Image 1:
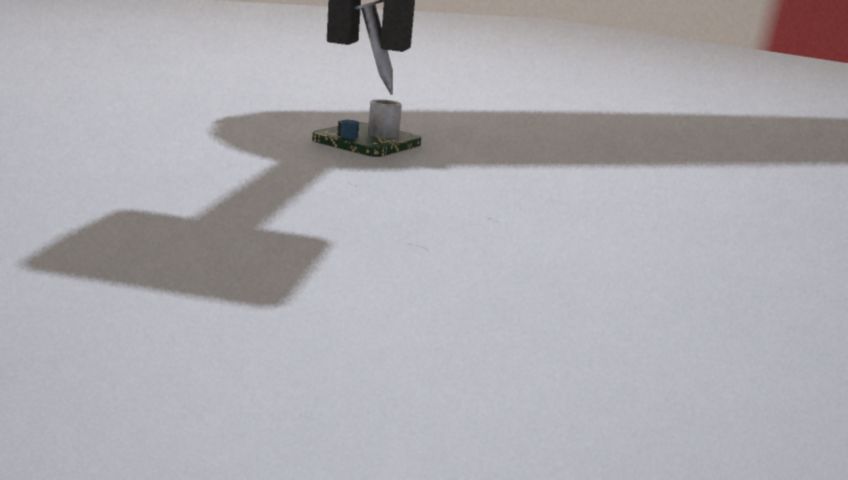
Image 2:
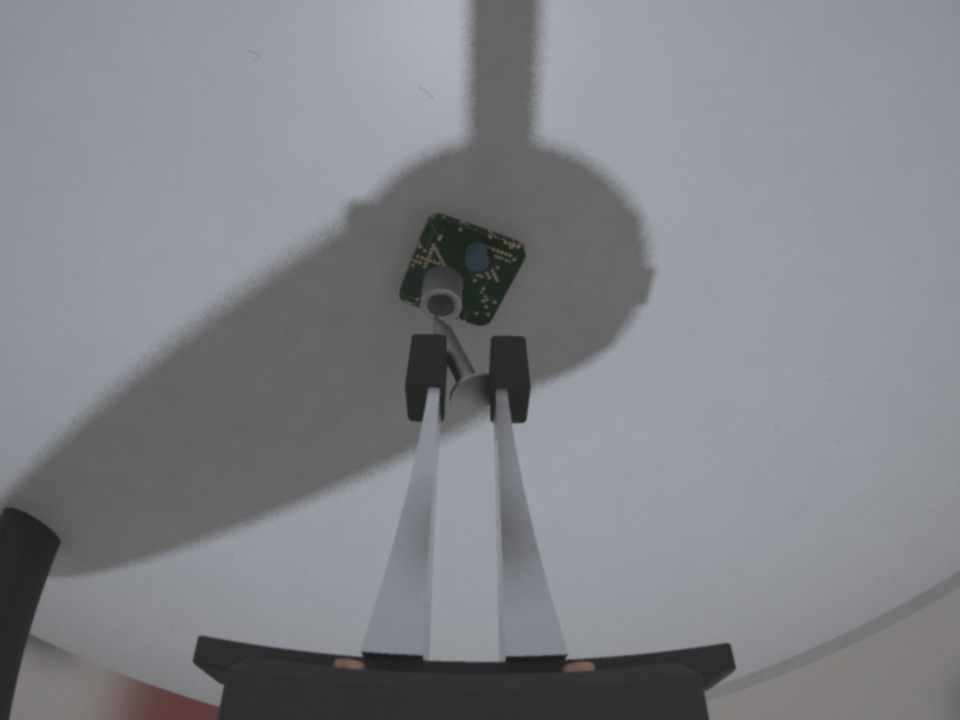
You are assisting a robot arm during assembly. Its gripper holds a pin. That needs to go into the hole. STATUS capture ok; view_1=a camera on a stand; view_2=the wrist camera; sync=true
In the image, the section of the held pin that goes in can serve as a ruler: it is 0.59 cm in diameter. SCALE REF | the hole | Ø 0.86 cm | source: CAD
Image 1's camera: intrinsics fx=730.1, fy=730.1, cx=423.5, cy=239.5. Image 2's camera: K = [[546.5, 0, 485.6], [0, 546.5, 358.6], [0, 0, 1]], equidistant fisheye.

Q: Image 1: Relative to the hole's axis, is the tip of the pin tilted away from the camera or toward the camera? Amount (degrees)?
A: Toward, 2 degrees
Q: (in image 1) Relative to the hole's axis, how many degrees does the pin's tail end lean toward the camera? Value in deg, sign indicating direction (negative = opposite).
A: -2
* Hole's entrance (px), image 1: (386, 102)
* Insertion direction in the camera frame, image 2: [-0.01, -0.68, 0.73]
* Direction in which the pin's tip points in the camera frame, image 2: [-0.35, -0.62, 0.70]
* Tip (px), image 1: (391, 94)
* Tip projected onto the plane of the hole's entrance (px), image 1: (391, 102)
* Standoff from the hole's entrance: 0.0029 m
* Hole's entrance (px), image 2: (440, 306)
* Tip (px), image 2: (434, 316)
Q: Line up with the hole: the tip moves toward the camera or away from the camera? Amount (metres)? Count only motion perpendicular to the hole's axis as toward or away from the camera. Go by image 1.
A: Toward, 0.0012 m
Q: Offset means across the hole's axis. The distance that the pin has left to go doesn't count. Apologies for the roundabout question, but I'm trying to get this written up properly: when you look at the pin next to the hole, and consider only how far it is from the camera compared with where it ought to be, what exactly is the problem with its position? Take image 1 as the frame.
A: It's too far from the camera
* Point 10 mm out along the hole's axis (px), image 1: (388, 76)
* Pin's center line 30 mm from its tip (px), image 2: (467, 380)
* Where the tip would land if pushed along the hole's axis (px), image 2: (435, 310)
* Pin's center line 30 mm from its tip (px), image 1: (371, 18)
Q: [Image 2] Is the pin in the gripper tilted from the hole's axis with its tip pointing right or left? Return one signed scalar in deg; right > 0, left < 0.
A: -20
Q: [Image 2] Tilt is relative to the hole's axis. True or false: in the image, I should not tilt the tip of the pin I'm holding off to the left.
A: True
